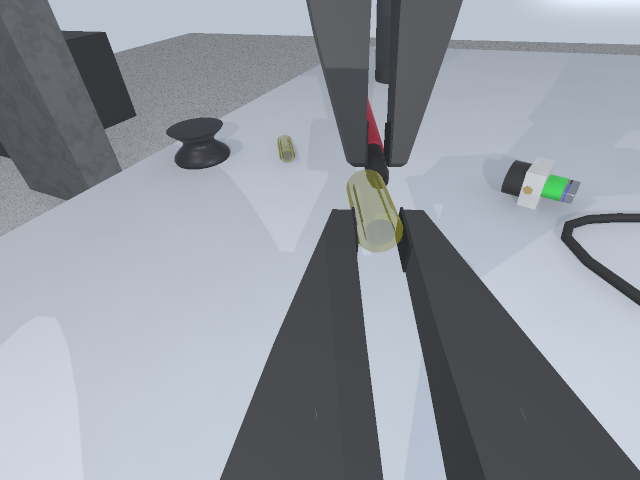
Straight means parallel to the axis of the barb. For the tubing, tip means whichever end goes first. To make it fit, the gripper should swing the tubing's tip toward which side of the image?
Right

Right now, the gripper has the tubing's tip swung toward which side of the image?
Left

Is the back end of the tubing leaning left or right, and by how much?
Right, 3°

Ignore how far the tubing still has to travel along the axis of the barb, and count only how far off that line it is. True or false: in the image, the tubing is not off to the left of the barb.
False

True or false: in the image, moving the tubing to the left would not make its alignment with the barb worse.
False

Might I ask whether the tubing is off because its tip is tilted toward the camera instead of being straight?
No

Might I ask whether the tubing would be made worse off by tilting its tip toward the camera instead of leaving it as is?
No
